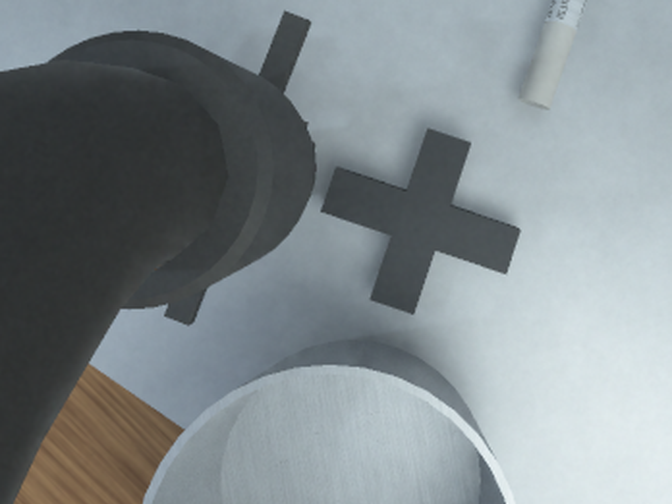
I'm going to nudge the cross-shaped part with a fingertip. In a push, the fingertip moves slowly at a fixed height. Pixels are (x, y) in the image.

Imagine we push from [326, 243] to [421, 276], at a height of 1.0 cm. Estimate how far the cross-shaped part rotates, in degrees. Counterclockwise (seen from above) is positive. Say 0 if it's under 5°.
24
